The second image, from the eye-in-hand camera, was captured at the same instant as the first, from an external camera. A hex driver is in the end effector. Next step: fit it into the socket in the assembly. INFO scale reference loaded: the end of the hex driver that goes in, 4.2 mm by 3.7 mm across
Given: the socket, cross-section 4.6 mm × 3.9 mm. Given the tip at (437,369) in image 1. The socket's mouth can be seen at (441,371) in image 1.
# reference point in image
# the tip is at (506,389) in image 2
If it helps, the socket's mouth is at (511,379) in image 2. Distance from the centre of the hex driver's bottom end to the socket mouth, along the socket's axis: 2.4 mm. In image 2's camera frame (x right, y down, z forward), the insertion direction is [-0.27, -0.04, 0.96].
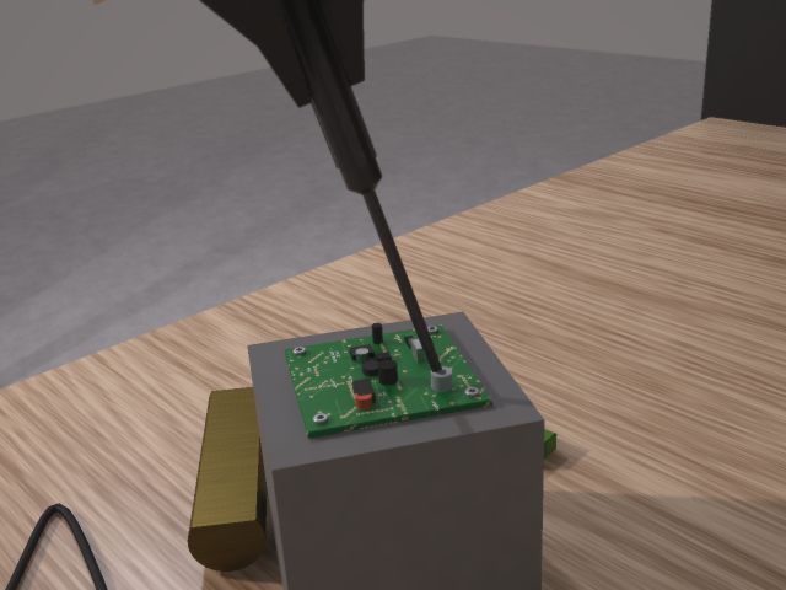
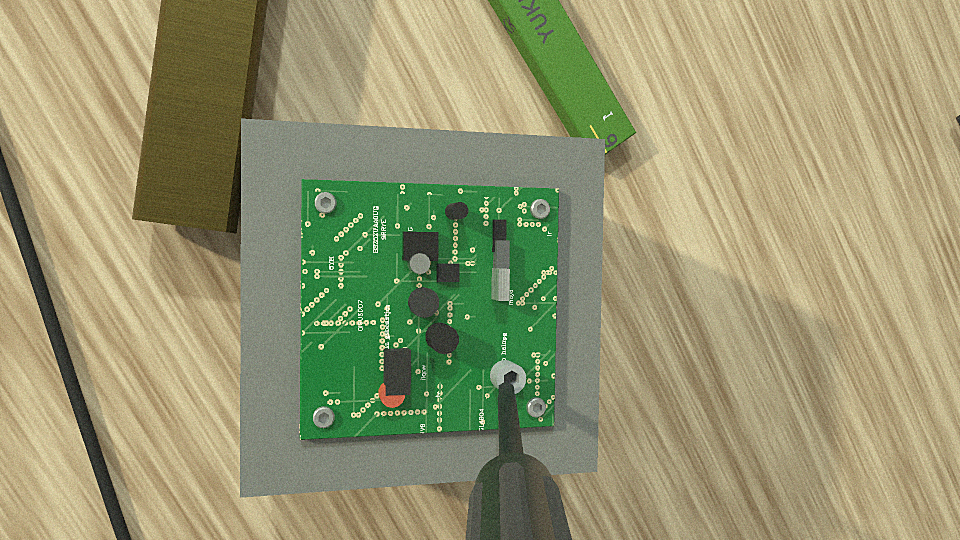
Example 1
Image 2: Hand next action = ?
Tilt the hex driver's tail end 17 deg to the right, pivoting on its tip. Shift the hex driver 2.2 mm to the right and 2.0 mm toward the top of the picture. Then guide it straight in.
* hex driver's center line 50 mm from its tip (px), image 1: (390,249)
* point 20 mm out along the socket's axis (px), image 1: (439,321)
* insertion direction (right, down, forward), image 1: [0.05, 0.91, 0.41]
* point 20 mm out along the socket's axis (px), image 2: (539,395)
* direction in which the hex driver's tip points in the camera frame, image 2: [0.02, -0.04, 1.00]
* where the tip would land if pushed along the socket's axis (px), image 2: (503,387)
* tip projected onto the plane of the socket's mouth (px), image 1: (437,375)

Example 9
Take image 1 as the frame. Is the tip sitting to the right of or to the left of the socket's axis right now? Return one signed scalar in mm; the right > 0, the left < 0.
-1.6

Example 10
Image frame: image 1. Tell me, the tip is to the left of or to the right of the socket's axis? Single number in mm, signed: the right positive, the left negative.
-1.6
